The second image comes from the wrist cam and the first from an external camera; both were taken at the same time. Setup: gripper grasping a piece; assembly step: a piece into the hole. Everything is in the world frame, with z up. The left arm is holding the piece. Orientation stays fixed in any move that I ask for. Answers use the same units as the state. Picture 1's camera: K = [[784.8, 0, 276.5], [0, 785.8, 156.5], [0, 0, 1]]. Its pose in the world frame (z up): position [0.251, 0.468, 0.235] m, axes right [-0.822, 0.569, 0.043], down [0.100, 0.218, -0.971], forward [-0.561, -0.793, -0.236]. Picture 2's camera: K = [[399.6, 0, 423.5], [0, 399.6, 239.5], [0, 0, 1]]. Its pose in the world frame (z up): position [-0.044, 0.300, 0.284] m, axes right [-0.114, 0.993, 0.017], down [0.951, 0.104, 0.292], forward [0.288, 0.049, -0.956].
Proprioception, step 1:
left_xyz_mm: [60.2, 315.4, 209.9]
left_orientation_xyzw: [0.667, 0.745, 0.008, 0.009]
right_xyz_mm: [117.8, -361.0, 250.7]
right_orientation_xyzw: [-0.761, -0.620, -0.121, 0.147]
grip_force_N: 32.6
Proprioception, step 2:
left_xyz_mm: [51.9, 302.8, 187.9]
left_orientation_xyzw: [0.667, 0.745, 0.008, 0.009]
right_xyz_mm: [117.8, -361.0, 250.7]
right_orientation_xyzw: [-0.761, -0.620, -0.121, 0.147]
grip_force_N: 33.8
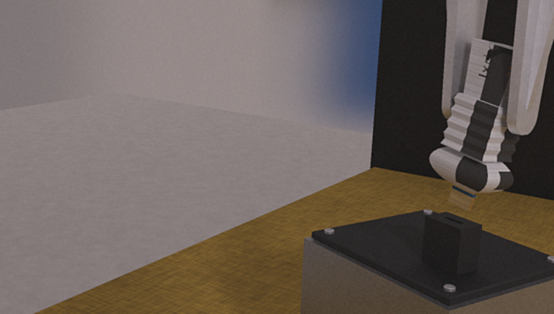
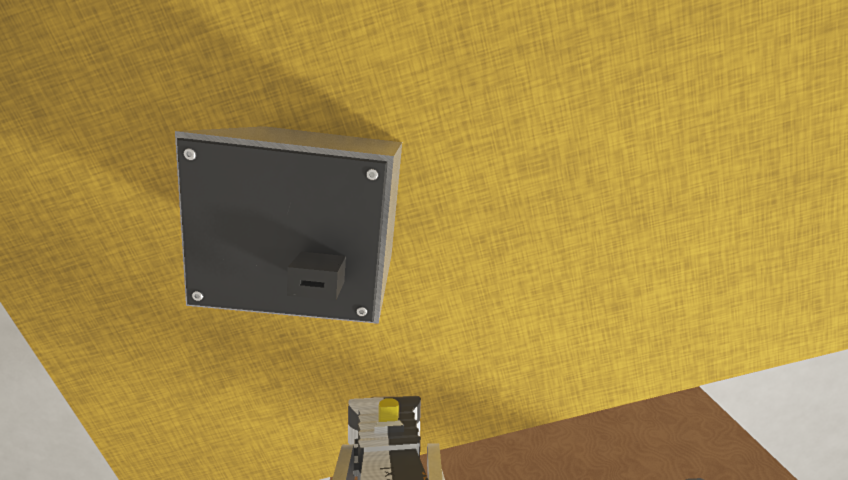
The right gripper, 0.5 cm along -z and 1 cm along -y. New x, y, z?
[117.8, -371.0, 245.7]
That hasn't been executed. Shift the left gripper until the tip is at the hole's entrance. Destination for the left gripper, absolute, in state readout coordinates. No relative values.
[18.0, 271.2, 168.4]
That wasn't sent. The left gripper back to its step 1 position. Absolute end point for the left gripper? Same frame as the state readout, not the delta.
[60.2, 315.4, 209.9]
